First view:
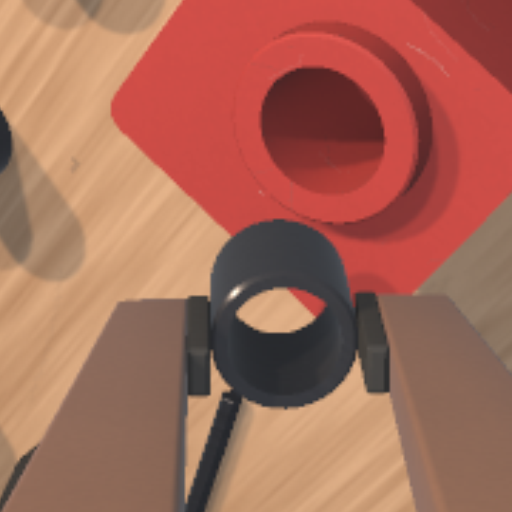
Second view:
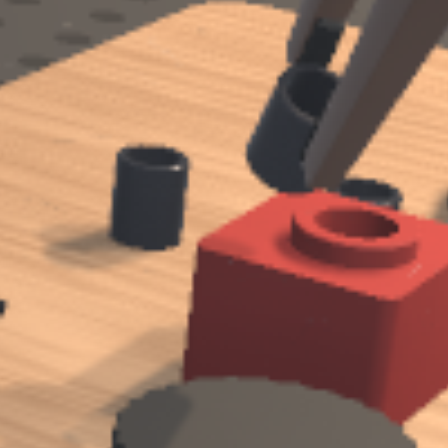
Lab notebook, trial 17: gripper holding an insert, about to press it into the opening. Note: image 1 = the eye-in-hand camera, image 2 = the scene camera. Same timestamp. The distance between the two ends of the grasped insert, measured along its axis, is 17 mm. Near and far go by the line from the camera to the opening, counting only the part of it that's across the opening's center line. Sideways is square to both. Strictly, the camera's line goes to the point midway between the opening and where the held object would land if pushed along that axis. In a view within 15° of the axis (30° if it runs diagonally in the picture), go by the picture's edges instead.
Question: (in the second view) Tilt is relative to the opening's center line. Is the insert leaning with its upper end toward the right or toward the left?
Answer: Its upper end is leaning toward the right.

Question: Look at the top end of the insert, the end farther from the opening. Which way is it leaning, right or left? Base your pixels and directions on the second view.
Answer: Right

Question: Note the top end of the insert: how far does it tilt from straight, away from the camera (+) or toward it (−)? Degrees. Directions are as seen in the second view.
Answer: -26°

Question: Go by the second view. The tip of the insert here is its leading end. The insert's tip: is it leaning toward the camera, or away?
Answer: away

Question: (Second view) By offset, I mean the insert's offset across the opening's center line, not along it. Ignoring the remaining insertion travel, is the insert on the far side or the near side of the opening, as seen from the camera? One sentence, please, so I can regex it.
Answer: It is on the near side.

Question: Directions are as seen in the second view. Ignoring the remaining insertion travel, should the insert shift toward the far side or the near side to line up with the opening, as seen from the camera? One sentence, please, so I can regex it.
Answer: It should shift toward the far side.

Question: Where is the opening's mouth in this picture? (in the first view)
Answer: [321, 131]

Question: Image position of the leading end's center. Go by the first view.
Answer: [278, 284]

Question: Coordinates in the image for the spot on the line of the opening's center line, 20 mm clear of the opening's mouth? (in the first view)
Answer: [237, 199]

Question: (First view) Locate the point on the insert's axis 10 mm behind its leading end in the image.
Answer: [281, 316]

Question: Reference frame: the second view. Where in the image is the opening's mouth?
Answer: [356, 223]

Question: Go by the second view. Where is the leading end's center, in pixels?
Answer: [285, 162]

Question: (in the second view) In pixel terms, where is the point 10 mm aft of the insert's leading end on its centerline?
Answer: [304, 123]

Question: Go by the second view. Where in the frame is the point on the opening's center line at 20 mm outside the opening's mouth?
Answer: [371, 114]

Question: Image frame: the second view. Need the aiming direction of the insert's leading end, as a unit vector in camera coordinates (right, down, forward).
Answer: [-0.24, 0.58, 0.78]

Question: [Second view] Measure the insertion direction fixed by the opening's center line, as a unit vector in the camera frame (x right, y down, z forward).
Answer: [-0.08, 0.90, 0.42]

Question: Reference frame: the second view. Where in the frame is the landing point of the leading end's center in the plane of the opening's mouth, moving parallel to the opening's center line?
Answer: [278, 219]

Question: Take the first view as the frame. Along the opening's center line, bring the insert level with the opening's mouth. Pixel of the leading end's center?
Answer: [319, 245]

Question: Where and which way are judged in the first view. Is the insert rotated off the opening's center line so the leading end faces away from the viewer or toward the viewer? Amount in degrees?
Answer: 26 degrees away
